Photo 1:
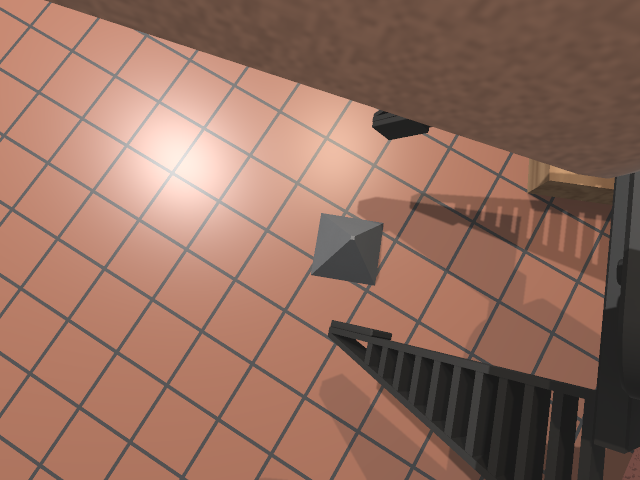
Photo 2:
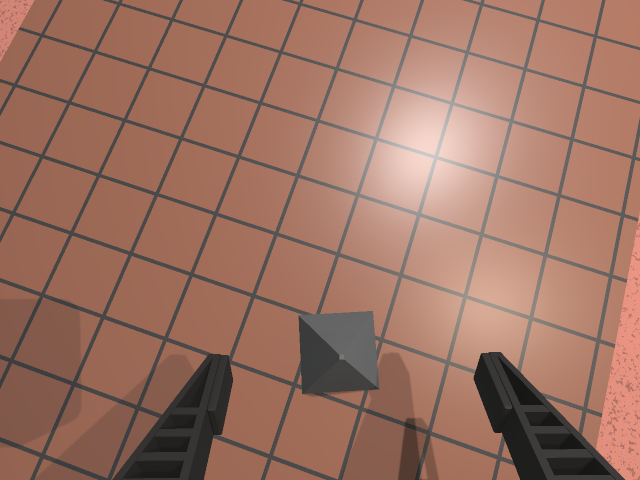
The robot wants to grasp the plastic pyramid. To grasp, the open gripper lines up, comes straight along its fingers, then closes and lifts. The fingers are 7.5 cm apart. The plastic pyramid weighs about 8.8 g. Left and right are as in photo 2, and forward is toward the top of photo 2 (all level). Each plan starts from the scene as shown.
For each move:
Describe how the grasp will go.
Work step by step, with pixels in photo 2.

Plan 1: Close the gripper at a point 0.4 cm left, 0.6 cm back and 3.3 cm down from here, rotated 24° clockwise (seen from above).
Open fingertips: (247, 334) and (428, 414)
Their height above the table: 1.0 cm
Way in: clear.
The fingers overlap it by 0.6 cm from their tips.
They meet a corner or a slope.
That's too steep for friction to hold.
Answer: It slips out of the fingers as they lift.

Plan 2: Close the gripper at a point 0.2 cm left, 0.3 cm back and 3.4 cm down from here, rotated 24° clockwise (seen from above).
Open fingertips: (254, 327) and (433, 407)
Their height above the table: 0.9 cm
Way in: clear.
The fingers overlap it by 1.0 cm from their tips.
They meet a corner or a slope.
That's too steep for friction to hold.
Answer: It slips out of the fingers as they lift.
